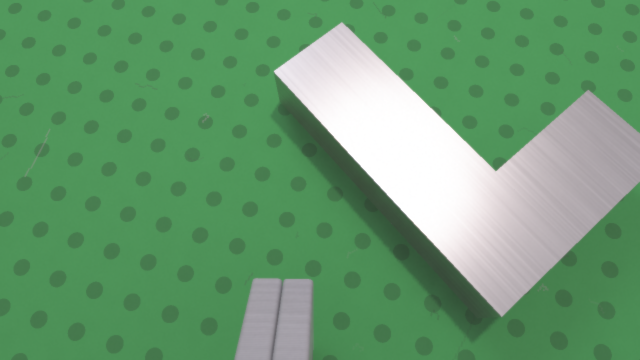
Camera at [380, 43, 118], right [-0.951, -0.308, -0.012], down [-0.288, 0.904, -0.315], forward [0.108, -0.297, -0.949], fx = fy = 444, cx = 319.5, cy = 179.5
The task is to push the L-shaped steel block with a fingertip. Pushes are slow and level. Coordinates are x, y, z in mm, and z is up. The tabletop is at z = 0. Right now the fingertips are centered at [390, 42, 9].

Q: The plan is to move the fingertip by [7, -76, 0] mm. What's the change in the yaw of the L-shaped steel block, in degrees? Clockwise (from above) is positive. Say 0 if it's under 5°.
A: 30
